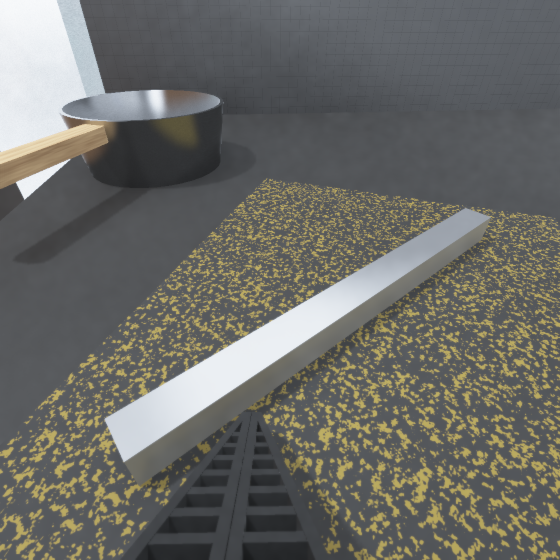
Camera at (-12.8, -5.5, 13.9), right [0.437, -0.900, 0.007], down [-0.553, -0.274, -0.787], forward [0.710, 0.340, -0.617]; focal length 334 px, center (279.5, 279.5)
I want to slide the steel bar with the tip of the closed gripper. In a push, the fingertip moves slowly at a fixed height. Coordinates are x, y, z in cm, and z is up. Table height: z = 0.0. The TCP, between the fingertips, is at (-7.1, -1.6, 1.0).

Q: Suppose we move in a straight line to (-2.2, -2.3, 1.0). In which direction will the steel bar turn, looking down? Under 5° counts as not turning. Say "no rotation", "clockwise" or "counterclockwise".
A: no rotation

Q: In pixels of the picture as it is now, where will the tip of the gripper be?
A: (312, 347)

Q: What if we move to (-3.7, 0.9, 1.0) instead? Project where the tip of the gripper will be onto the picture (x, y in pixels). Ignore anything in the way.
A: (242, 345)

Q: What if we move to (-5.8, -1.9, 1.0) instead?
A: (271, 403)
